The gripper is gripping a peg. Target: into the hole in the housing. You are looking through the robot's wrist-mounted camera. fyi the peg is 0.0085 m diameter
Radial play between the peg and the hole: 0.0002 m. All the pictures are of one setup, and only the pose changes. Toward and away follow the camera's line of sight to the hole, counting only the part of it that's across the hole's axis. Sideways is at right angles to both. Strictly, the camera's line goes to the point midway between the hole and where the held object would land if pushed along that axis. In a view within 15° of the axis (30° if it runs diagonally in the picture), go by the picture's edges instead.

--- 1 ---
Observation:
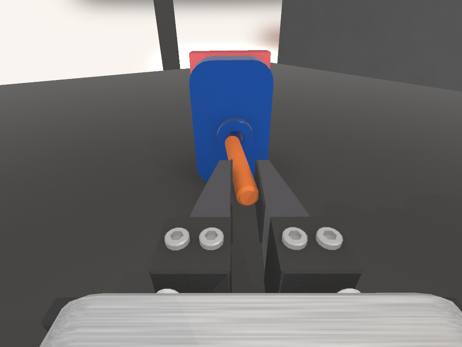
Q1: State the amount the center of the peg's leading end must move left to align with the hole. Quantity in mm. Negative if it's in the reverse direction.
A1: -2.1
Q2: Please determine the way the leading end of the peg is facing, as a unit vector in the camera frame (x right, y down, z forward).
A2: [-0.10, -0.46, 0.88]

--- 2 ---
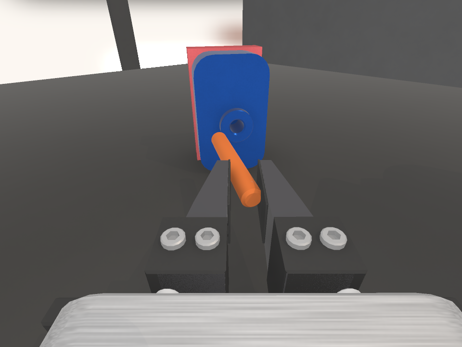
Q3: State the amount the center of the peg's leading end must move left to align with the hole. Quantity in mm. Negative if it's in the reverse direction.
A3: -13.0
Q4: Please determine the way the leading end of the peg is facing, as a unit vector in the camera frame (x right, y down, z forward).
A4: [-0.26, -0.50, 0.82]

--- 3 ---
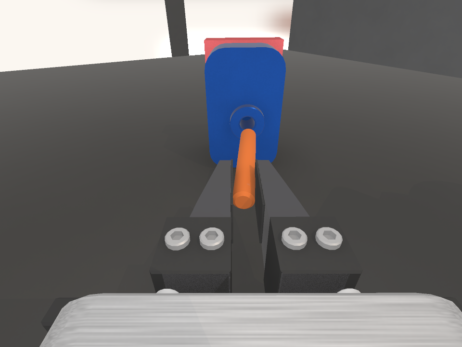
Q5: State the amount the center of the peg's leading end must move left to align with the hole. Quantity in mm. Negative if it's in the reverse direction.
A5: -0.3
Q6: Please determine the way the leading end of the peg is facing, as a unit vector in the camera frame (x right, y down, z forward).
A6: [0.09, -0.55, 0.83]

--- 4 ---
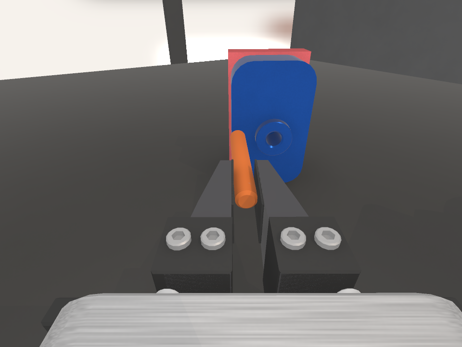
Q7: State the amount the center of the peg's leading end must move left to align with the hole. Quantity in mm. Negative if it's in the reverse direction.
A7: -19.7
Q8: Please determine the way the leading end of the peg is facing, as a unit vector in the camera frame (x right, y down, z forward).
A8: [-0.03, -0.54, 0.84]

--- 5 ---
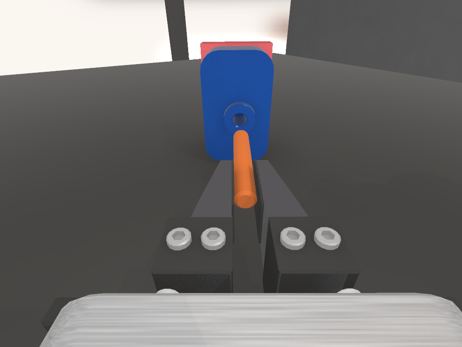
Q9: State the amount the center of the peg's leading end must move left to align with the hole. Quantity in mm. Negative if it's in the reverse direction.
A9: 0.0
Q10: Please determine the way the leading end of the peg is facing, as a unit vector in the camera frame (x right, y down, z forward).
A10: [0.00, -0.54, 0.84]

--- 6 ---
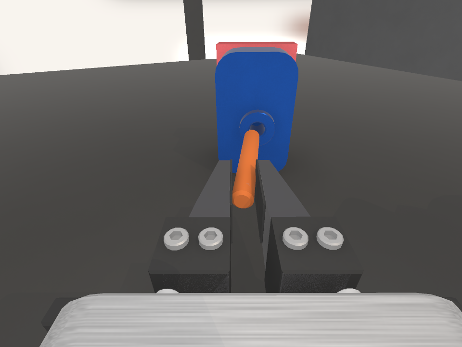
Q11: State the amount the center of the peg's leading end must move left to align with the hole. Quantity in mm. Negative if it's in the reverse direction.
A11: -3.1
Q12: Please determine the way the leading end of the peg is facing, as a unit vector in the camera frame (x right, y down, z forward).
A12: [0.13, -0.54, 0.83]

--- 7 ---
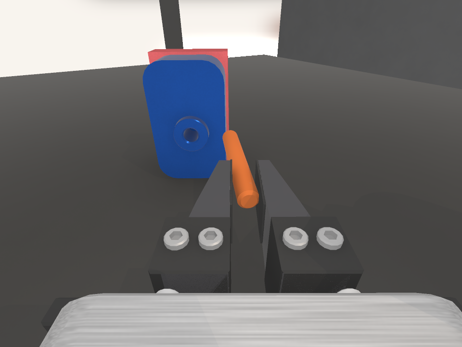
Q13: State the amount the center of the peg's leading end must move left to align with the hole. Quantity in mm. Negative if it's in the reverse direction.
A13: 22.2
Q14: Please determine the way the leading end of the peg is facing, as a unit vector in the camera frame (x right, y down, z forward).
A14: [-0.13, -0.53, 0.84]

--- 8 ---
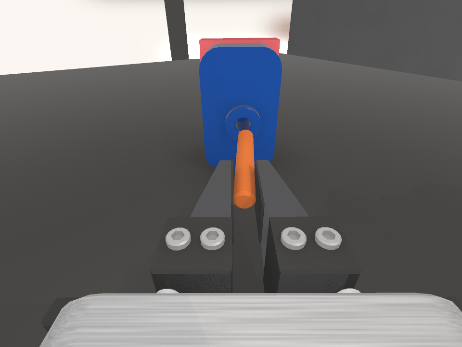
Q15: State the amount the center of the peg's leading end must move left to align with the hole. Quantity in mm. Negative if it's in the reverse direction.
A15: 0.7
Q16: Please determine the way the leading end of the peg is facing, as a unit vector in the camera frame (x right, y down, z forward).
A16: [0.06, -0.54, 0.84]
